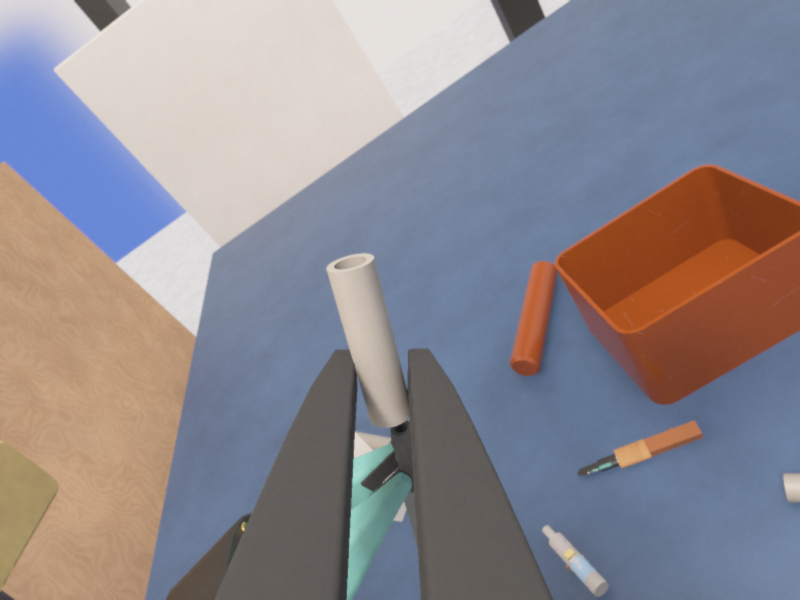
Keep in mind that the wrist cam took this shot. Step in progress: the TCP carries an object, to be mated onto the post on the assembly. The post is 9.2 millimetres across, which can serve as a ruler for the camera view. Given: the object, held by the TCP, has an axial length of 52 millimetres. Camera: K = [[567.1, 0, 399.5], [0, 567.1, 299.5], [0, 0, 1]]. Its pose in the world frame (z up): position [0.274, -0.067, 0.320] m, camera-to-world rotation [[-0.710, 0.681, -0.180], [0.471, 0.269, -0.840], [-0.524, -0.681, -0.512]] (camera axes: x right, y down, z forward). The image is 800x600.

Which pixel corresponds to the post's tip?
x=401, y=427
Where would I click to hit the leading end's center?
x=391, y=414
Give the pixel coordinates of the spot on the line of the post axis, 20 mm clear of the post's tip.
x=388, y=381
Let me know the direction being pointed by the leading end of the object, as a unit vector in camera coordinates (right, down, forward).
[0.22, 0.90, 0.38]
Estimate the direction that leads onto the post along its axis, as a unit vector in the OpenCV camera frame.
[0.19, 0.83, 0.53]
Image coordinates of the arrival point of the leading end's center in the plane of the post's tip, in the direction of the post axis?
x=395, y=431
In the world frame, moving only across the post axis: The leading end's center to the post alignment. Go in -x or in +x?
-x
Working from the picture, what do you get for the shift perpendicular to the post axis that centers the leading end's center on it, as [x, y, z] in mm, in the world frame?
[-2.1, -0.5, -0.7]
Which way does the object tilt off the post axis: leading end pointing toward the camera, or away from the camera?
toward
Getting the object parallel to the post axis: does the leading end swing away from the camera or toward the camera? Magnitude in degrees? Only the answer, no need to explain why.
away, 9 deg
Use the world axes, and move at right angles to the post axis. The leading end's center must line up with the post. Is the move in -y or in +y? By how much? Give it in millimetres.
-y, 0.5 mm
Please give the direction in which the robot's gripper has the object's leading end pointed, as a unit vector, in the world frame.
[0.39, 0.02, -0.92]
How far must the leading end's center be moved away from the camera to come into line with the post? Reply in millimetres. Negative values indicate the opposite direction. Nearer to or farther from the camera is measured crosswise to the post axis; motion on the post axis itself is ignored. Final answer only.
1.2
